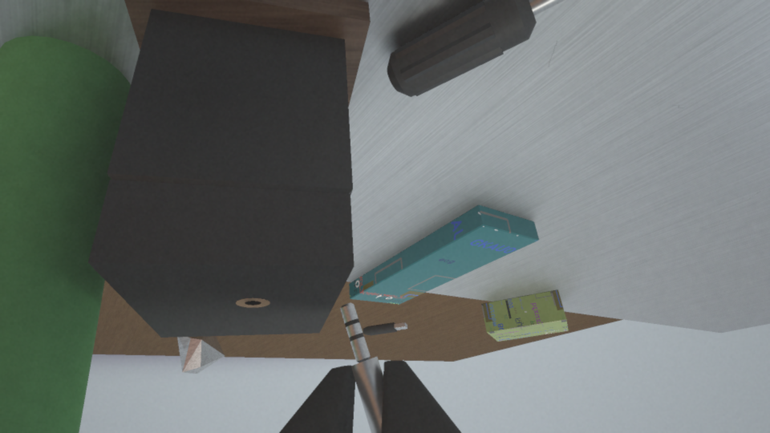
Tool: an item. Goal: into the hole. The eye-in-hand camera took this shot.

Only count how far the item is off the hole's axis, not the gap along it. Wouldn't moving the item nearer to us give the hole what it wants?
Yes

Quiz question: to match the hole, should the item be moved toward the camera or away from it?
Toward it

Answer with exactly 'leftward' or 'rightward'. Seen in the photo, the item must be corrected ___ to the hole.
leftward

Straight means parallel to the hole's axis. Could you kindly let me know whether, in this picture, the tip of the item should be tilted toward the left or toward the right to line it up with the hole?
The tip should be tilted toward the right.

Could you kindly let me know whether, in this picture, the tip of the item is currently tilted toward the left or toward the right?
The tip is tilted toward the left.

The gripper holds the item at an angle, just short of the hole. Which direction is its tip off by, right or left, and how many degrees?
Left, 16 degrees

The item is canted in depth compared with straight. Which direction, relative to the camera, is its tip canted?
Toward the camera

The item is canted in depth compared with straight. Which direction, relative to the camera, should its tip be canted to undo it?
Away from the camera

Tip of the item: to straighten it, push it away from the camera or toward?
Away
